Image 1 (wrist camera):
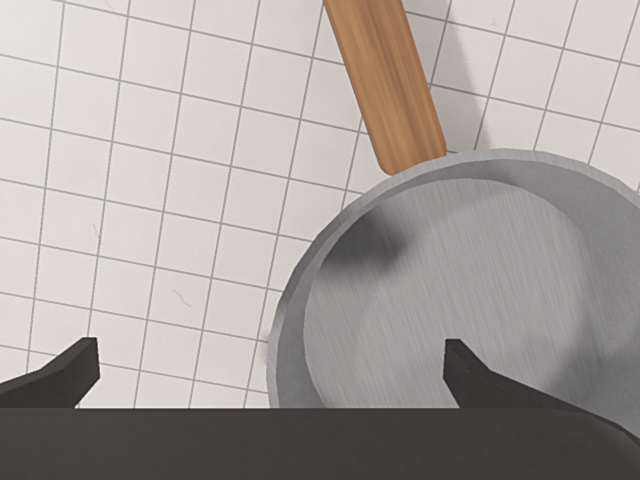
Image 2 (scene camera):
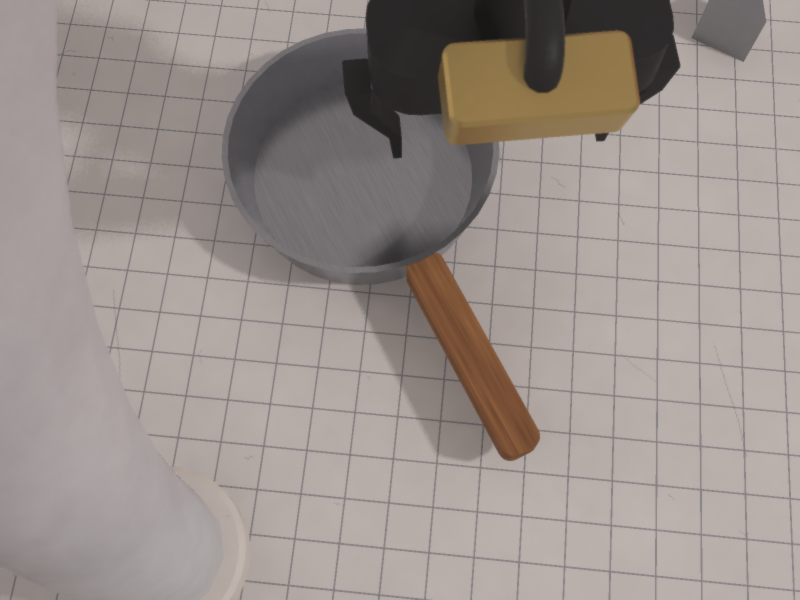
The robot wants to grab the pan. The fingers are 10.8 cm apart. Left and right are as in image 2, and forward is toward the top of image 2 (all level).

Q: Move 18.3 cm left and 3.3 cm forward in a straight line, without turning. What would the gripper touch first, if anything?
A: Nothing
